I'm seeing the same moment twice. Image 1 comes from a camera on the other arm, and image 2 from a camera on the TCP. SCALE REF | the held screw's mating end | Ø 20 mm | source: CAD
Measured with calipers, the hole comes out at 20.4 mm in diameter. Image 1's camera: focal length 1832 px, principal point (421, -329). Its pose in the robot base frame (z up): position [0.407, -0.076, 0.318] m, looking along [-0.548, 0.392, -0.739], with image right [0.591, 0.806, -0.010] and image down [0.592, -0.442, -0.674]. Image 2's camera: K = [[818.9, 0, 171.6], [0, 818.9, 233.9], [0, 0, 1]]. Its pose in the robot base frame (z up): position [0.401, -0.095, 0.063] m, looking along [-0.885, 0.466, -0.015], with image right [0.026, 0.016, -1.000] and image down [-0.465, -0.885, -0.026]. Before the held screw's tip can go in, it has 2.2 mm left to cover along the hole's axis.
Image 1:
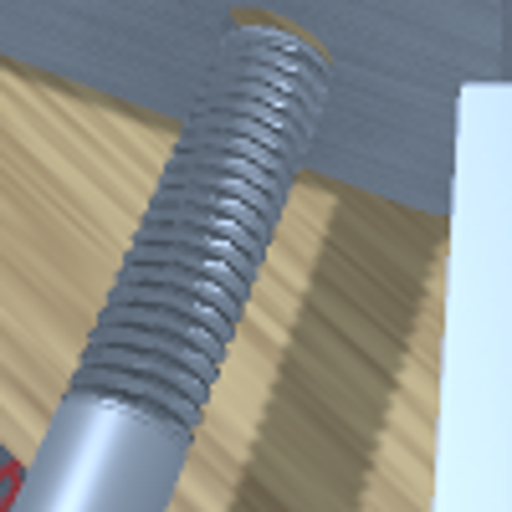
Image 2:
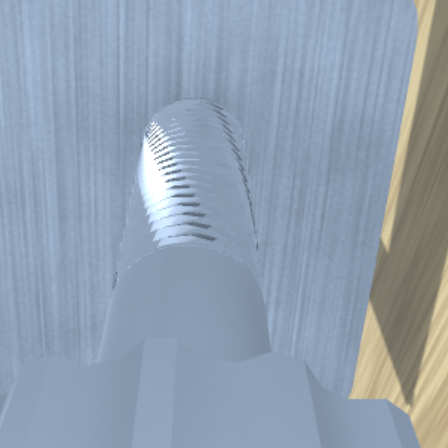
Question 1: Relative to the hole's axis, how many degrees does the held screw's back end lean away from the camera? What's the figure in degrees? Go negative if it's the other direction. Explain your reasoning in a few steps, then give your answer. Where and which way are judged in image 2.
Tip at (193, 145)
50 mm back along its center line: (189, 264)
If it were straight, that would be at (201, 291)
The difference has a component of 27.1 px closer to the camera
At about 5.95 px/mm, that's 27.1 / 5.95 = 4.6 mm
Its back end leans asin(4.6 / 50) = 5° that way, so its tip points farther from the camera
Answer: -5

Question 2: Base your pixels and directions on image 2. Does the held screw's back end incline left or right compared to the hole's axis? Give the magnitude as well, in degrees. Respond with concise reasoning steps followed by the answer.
Tip at (193, 145)
50 mm back along its center line: (189, 264)
If it were straight, that would be at (201, 291)
The difference has a component of 11.1 px left
At about 7.14 px/mm, that's 11.1 / 7.14 = 1.6 mm
Its back end leans asin(1.6 / 50) = 2° that way, so its tip points right
Answer: left, 2°

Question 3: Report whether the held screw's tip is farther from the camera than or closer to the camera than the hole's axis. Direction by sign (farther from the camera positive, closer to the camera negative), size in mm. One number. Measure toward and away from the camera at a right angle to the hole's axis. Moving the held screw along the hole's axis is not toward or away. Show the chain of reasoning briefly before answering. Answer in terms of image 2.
Image 2: tip at (193, 145), hole at (193, 146)
Image 1: tip at (278, 59), hole at (276, 45)
Let g be the gap along the axis, d the offset away from image 2's camera, and s the offset to the right in image 2
s ≈ 0.1 mm
In image 2 it looks -0.3 mm out along the axis: 0.41 g + 0.91 d = -0.3
In image 1 it looks 1.8 mm out along the axis: 0.9 g + 0.17 d + 0.41 s = 1.8
Solving: g = 2.2 mm, d = -1.3 mm
Answer: -1.3

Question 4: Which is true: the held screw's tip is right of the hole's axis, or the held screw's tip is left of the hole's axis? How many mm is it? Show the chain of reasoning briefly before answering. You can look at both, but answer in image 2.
Tip at (193, 145), hole at (193, 146)
Gap along the axis ≈ 2.2 mm
Pushed straight in, it lands at (193, 140)
Its miss has a component of 0.5 px right
Scale that way ≈ 5.09 px/mm
Offset = 0.5 / 5.09 = 0.1 mm
Answer: right, 0.1 mm

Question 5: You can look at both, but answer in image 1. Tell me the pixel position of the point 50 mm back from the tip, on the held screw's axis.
(158, 345)

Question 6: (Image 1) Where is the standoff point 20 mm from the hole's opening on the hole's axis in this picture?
(222, 149)

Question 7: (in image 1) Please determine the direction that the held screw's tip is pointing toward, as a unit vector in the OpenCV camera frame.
[0.29, -0.68, 0.67]

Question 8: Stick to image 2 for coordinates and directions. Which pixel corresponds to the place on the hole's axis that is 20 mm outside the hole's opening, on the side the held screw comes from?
(195, 193)

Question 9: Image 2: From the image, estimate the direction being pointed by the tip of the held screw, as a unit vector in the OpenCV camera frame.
[0.04, -0.43, 0.90]

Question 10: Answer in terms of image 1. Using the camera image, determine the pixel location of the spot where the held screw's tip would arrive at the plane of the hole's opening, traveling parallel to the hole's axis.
(284, 48)

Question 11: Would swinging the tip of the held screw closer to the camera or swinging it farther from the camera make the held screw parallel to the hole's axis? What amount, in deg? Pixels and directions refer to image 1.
closer, 4°

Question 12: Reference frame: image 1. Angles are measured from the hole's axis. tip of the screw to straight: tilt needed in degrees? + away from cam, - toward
-4°
